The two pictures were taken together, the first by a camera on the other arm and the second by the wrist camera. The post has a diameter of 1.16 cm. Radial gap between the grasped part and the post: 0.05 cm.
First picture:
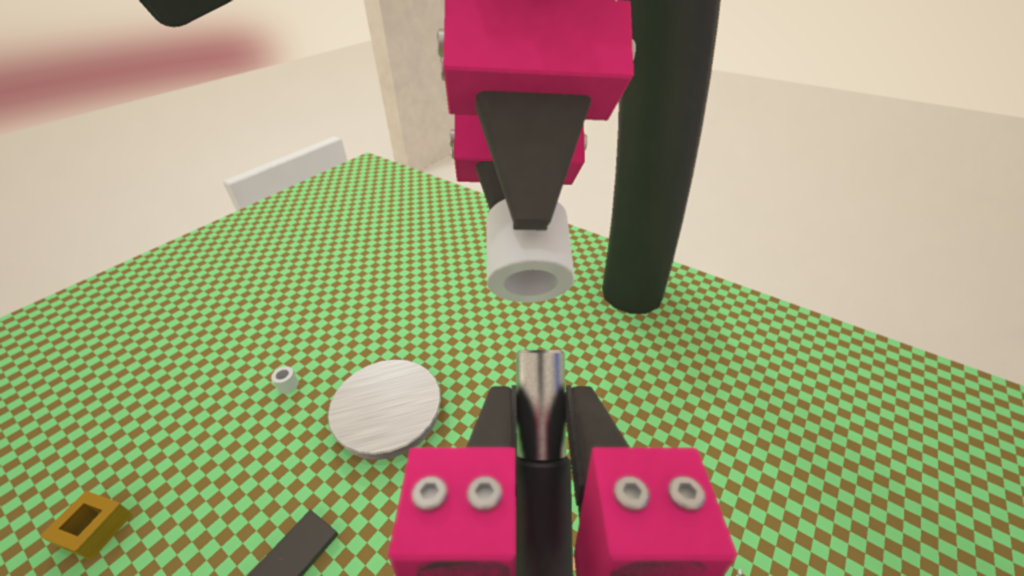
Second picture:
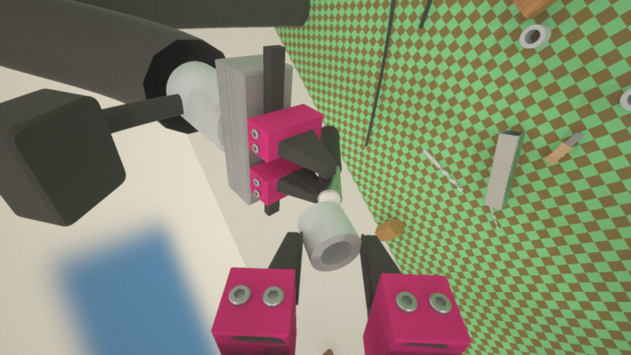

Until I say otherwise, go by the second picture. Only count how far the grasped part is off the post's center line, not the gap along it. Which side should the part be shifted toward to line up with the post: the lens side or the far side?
the far side
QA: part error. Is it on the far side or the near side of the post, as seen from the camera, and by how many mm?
Near side, 2.9 mm
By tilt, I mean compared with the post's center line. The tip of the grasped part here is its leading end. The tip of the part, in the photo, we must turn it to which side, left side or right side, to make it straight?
right
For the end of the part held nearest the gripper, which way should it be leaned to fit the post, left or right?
left
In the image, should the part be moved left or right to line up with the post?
Right
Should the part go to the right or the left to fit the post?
It should go to the right.
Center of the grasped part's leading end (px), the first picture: (530, 283)
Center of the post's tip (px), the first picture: (540, 350)
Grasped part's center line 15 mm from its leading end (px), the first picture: (527, 230)
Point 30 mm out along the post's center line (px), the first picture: (539, 227)
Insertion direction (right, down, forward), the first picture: [0.00, 0.99, -0.15]
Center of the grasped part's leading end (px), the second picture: (320, 219)
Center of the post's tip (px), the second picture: (329, 200)
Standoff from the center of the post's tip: 15.3 mm
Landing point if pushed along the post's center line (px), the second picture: (320, 195)
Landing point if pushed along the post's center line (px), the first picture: (531, 349)
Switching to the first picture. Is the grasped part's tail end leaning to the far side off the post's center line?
Yes
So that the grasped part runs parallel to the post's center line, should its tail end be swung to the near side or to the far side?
Near side
